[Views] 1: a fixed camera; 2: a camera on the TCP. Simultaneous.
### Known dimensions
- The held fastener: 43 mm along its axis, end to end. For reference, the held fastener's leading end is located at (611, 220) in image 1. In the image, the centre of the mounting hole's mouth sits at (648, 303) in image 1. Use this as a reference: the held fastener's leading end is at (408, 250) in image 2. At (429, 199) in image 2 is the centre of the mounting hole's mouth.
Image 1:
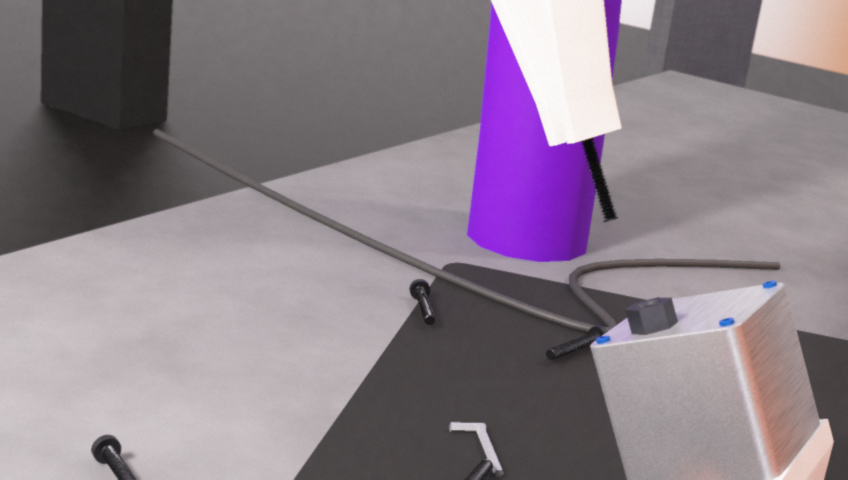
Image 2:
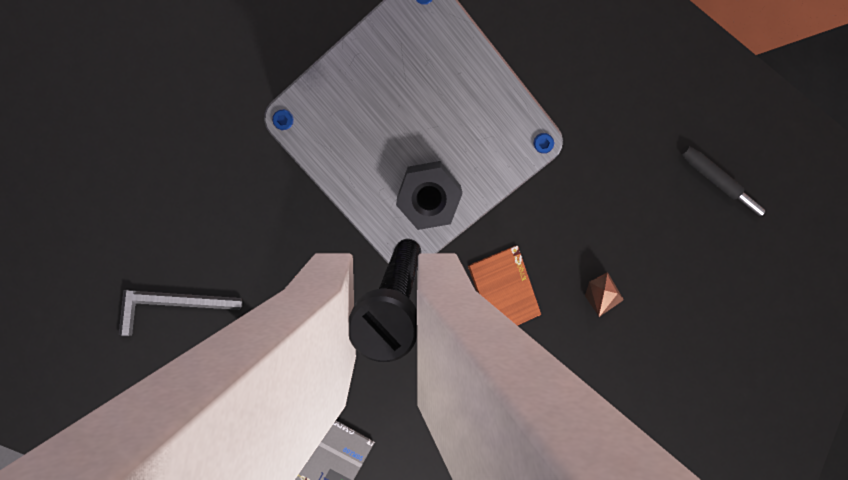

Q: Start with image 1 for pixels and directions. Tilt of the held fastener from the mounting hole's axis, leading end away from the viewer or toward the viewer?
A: Toward
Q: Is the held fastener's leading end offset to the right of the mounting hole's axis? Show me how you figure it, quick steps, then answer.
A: Leading end at (611, 220), mounting hole at (648, 303)
Gap along the axis ≈ 33.7 mm
Pushed straight in, it lands at (634, 305)
Its miss has a component of 14.2 px to the left
Scale that way ≈ 2.69 px/mm
Offset = 14.2 / 2.69 = 5.3 mm
Answer: No
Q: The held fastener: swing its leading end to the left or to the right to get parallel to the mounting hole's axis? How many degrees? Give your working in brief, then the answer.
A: Leading end at (611, 220)
30 mm back along its center line: (588, 143)
If it were straight, that would be at (590, 143)
The difference has a component of 2.1 px to the left
At about 2.71 px/mm, that's 2.1 / 2.71 = 0.8 mm
Its back end leans asin(0.8 / 30) = 2° that way, so its leading end points to the right
Answer: Left, 2 deg
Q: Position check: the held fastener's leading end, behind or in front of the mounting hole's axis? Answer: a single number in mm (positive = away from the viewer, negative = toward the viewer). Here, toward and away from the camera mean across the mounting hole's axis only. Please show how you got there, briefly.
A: Image 1: leading end at (611, 220), mounting hole at (648, 303)
Image 2: leading end at (408, 250), mounting hole at (429, 199)
Let g be the gap along the axis, d the offset away from image 1's camera, and s the offset to the right in image 1
s ≈ -5.3 mm
In image 1 it looks 33.6 mm out along the axis: 0.98 g + 0.19 d = 33.6
In image 2 it looks -4.9 mm across the axis (right is positive): -0.9 d + 0.43 s = -4.9
Solving: g = 33.7 mm, d = 2.9 mm
Answer: 2.9
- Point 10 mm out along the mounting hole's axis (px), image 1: (641, 278)
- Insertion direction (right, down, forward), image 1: [0.27, 0.96, 0.10]
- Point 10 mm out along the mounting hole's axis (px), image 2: (429, 208)
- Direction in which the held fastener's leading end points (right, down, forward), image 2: [0.08, -0.28, 0.96]
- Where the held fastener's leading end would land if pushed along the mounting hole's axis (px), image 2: (411, 212)
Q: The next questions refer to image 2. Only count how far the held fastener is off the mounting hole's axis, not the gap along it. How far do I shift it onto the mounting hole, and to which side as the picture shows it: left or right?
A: 4.8 mm to the right
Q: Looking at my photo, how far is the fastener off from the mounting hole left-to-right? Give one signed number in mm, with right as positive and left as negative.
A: -4.8 mm
